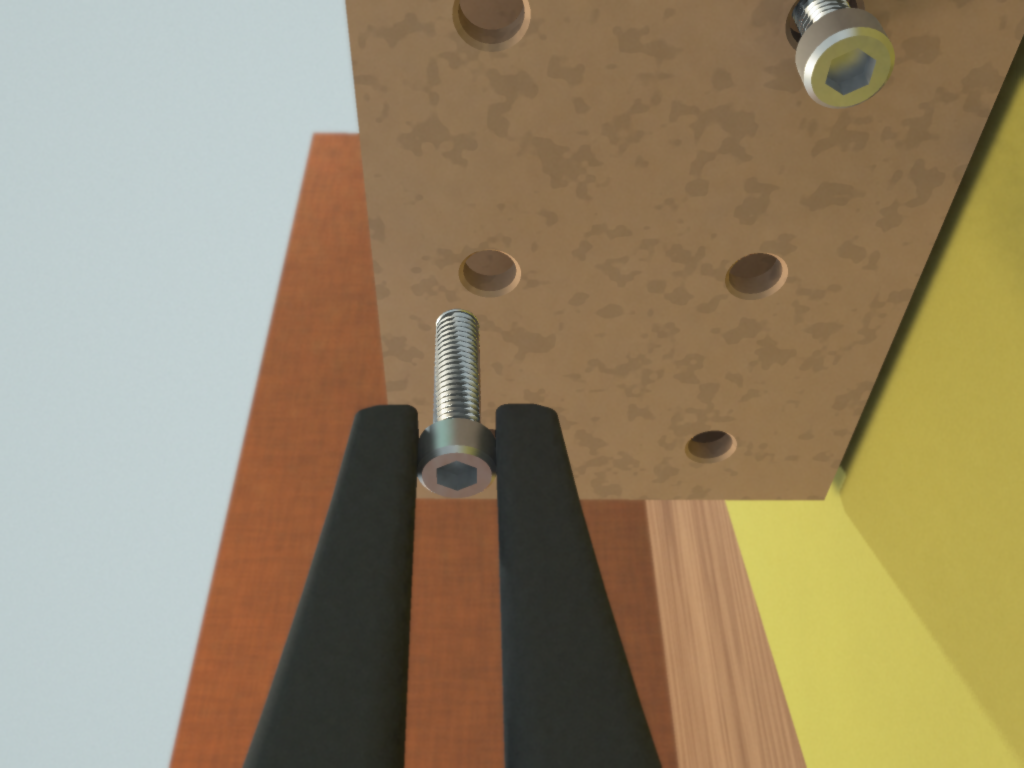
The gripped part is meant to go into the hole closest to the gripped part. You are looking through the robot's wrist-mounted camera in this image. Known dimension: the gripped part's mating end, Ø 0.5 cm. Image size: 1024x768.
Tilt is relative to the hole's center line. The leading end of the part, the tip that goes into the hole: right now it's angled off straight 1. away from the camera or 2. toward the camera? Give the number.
1
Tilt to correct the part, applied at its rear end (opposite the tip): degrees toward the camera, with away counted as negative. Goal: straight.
-2°
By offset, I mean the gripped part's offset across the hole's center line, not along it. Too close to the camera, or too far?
Too far.
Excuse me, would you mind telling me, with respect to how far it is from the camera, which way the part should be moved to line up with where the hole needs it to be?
Nearer the camera
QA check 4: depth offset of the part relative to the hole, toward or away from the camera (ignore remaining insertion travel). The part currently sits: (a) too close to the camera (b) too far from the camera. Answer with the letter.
b
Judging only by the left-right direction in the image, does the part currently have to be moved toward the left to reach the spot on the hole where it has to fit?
No
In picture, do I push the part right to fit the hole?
Yes
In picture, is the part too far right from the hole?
No
